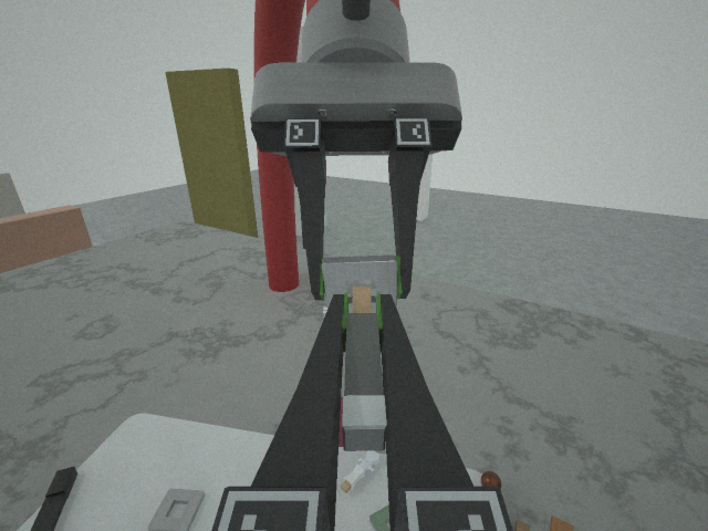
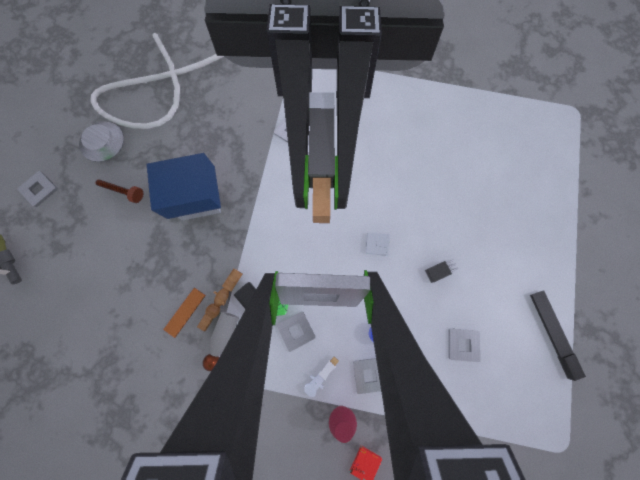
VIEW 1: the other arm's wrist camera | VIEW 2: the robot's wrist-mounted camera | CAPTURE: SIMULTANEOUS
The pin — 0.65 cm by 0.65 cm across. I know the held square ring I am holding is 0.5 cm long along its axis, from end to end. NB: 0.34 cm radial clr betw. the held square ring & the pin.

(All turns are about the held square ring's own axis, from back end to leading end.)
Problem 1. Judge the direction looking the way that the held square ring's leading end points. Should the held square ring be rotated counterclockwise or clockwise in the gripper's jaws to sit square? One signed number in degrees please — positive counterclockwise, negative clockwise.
3

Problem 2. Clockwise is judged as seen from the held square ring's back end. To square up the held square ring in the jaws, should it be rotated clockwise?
no
